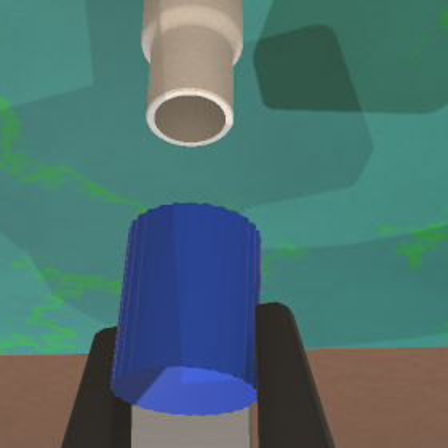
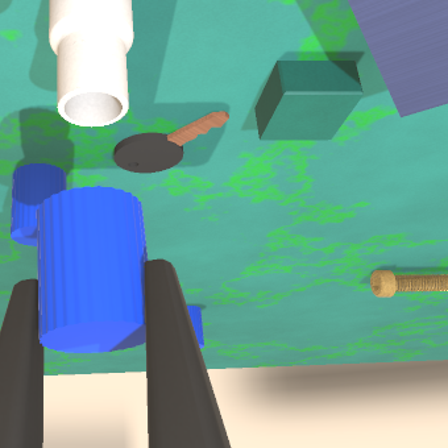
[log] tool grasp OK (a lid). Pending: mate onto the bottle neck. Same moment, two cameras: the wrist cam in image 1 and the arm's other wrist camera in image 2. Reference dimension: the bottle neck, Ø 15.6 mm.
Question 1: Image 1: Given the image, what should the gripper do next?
Swing the lid's back end 2.1 degrees right and 2.7 degrees closer to the camera, pivoting on its leading end. Shift the lid 1.3 mm left. Then guide it straight on.
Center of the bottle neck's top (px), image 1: (189, 119)
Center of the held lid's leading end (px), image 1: (194, 237)
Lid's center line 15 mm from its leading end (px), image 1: (188, 323)
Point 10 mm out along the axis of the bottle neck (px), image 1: (188, 164)
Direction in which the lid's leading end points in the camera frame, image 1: [0.06, -0.86, 0.51]
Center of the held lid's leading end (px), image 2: (89, 211)
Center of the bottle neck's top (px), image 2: (93, 108)
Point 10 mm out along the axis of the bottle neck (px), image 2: (94, 148)
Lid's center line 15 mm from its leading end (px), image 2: (94, 282)
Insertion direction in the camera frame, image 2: [-0.02, -0.90, 0.43]
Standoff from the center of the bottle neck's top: 24.7 mm
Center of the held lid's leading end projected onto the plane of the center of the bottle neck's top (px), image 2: (87, 108)
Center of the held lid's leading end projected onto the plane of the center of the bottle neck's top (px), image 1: (197, 121)
